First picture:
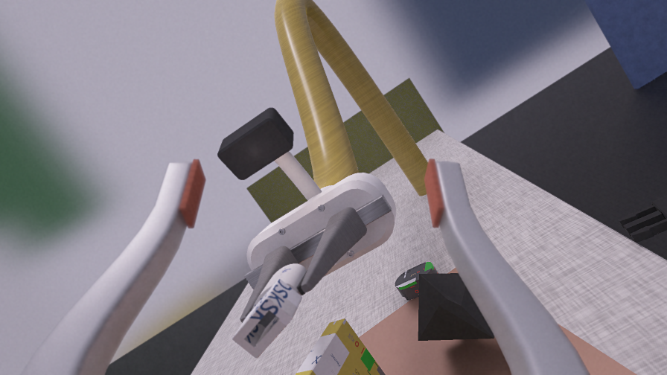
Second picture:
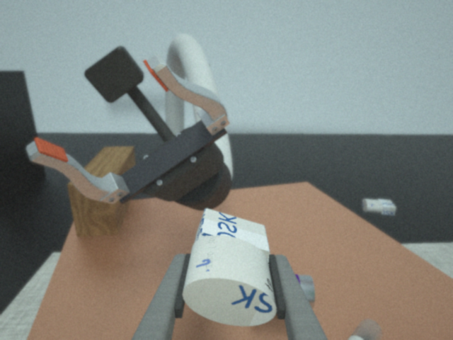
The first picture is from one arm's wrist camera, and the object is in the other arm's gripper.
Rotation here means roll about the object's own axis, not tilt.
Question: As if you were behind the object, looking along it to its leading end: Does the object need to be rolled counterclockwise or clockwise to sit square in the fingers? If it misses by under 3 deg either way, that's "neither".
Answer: counterclockwise
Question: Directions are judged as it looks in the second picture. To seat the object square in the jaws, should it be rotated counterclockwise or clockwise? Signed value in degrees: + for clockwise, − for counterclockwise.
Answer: -18
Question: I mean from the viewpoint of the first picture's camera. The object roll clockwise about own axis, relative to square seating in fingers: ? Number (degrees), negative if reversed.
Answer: -18
